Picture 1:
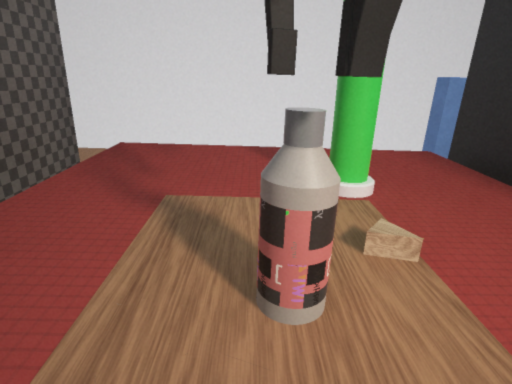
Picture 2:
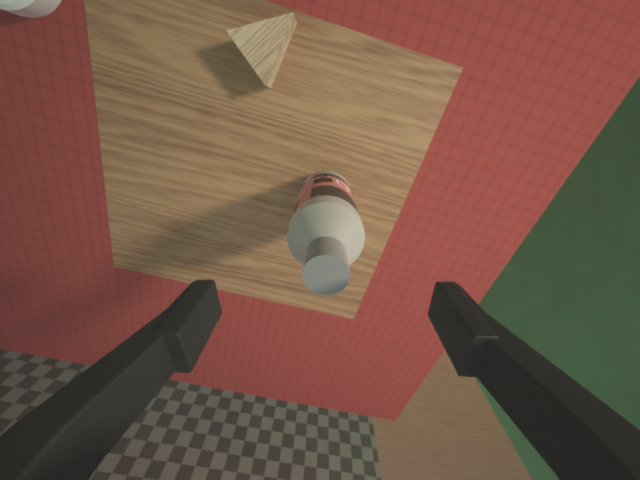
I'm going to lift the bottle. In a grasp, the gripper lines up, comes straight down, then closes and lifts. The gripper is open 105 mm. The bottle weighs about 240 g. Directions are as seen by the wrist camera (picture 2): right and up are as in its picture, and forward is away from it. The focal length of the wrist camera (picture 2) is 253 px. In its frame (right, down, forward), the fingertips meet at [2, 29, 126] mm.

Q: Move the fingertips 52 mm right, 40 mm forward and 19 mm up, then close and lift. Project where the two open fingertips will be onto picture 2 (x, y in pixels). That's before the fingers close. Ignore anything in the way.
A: [322, 254] and [483, 255]

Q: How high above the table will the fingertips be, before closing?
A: 135 mm

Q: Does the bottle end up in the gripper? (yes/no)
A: no
